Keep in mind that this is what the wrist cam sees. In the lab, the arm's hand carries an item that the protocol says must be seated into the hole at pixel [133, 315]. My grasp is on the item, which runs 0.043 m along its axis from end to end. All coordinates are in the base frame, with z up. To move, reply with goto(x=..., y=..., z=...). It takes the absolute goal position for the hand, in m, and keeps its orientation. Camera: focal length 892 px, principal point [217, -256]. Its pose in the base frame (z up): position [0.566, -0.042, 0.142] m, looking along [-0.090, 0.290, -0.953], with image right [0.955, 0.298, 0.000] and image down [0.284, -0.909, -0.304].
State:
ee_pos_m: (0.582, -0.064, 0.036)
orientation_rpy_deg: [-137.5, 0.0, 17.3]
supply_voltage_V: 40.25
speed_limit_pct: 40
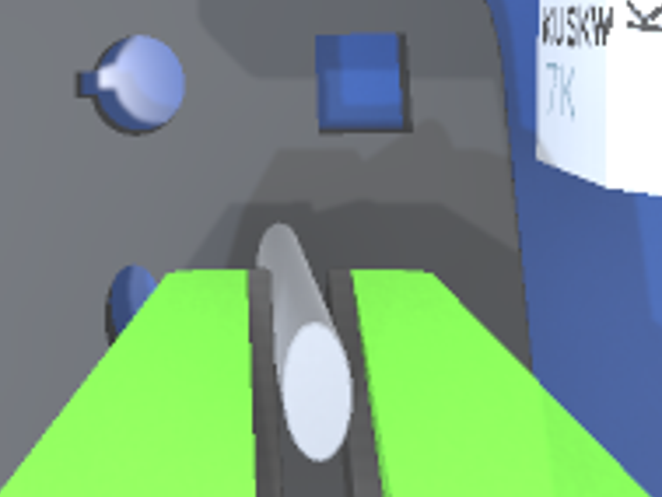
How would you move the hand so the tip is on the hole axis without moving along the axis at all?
goto(x=0.566, y=-0.075, z=0.036)
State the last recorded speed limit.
40%
